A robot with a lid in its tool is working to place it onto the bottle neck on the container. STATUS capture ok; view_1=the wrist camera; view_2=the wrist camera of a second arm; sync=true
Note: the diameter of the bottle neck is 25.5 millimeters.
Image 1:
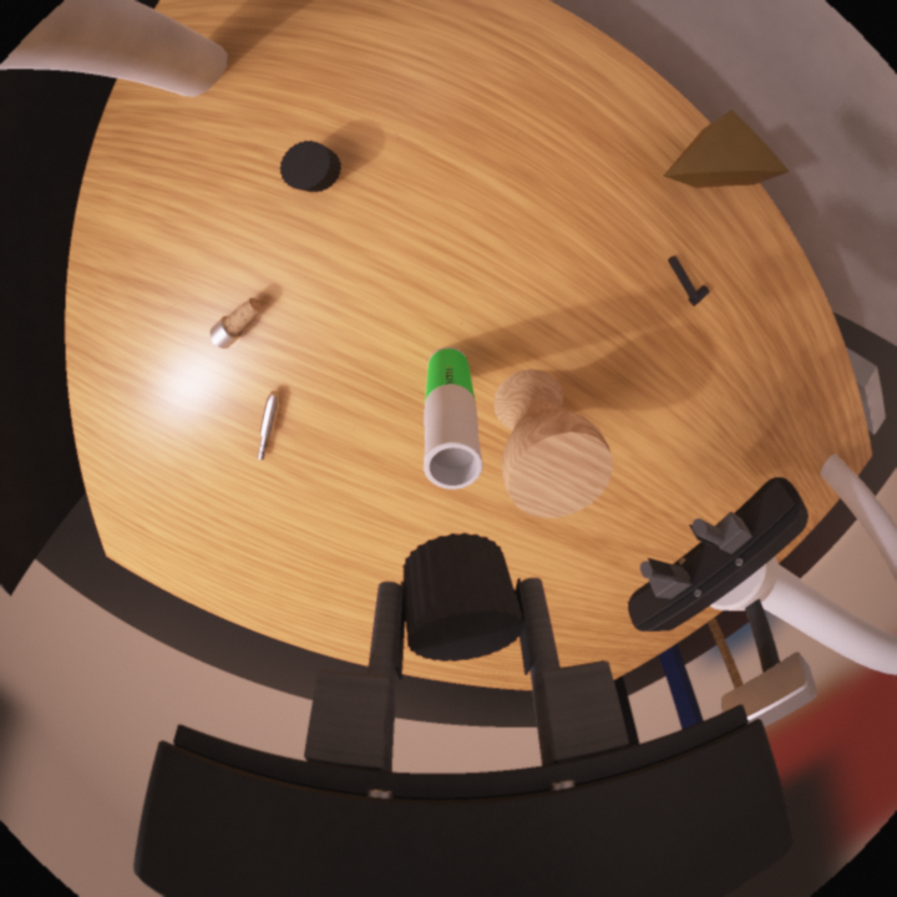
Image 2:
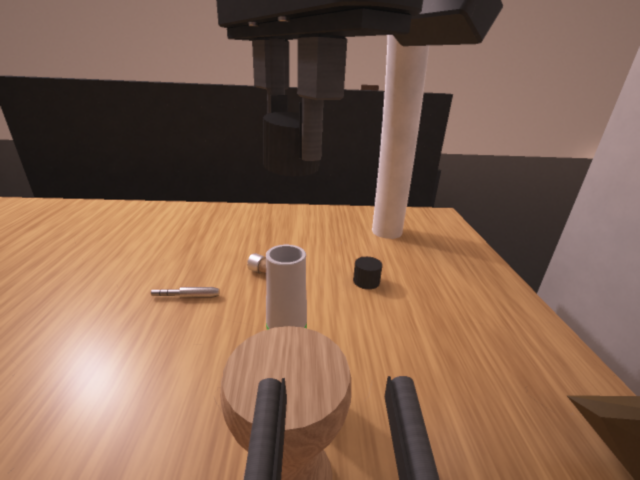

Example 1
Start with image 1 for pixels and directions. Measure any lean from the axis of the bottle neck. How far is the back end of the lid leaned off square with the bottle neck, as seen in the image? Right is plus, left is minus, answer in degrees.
6°

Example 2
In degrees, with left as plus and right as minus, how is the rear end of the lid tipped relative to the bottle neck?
-6°

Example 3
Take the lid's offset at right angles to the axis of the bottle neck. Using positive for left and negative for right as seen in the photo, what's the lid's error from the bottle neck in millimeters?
+1.3 mm

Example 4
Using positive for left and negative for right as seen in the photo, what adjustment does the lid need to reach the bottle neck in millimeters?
-1.3 mm

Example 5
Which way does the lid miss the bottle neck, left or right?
left

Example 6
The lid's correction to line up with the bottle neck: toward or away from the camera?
Away

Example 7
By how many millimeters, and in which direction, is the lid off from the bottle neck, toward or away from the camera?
4.4 mm toward the camera

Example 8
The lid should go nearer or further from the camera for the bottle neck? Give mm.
Further, 4.4 mm.
